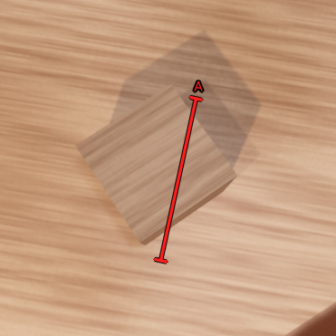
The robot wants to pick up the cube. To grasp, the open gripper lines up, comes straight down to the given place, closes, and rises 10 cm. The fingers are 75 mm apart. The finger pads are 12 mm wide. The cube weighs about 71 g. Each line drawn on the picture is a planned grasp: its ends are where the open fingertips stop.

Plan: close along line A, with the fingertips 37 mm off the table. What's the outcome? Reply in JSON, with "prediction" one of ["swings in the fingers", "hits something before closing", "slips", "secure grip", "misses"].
{"prediction": "slips"}
